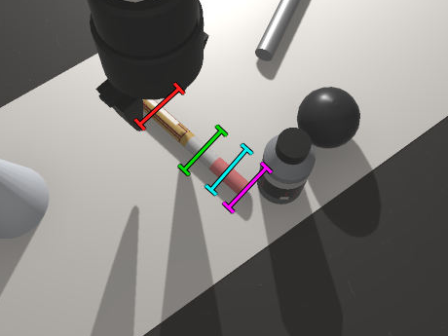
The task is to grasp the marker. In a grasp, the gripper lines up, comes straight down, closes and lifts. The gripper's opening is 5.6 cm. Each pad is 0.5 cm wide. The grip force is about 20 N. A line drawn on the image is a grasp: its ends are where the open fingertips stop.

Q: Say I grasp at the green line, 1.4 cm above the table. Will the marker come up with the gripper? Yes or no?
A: No
